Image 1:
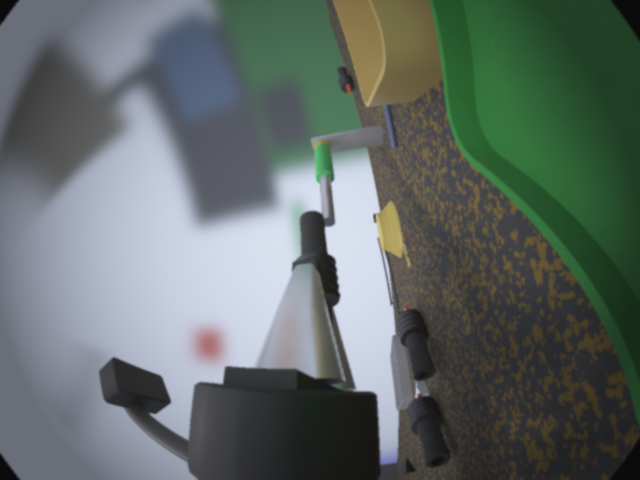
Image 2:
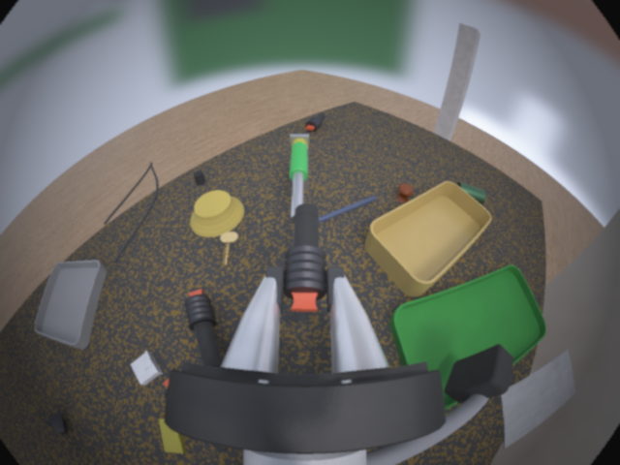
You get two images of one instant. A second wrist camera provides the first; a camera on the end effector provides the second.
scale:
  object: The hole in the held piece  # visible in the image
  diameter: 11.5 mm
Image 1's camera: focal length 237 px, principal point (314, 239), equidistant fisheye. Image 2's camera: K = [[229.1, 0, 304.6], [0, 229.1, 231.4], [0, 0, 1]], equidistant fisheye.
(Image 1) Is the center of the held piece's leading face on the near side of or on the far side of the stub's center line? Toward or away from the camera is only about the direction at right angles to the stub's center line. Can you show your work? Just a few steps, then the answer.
Image 1: leading end at (311, 219), stub at (328, 222)
Image 2: leading end at (306, 211), stub at (297, 219)
Let g be the gap along the axis, d the offset away from image 1's camera, and s the offset to the right in image 1
s ≈ -12.4 mm
In image 1 it looks -3.2 mm out along the axis: 0.71 g + 0.7 d + 0.03 s = -3.2
In image 2 it looks 7.3 mm across the axis (right is positive): -0.99 d - 0.15 s = 7.3
Solving: g = 1.4 mm, d = -5.5 mm
=> Near side
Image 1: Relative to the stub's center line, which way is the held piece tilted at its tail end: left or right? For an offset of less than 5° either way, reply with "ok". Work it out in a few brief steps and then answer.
Leading end at (311, 219)
30 mm back along its center line: (314, 251)
If it were straight, that would be at (312, 251)
The difference has a component of 2.2 px right
At about 1.53 px/mm, that's 2.2 / 1.53 = 1.4 mm
Its tail end leans asin(1.4 / 30) = 3° that way, so its leading end points left
=> ok
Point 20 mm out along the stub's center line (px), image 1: (330, 242)
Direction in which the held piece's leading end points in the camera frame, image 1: [-0.06, -0.76, 0.64]
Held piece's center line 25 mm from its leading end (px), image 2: (306, 238)
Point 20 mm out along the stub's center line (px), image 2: (296, 239)
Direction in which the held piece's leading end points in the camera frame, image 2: [0.02, -0.80, 0.61]
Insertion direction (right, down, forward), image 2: [0.00, -0.77, 0.64]
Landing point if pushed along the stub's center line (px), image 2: (306, 209)
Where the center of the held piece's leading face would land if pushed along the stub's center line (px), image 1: (311, 217)
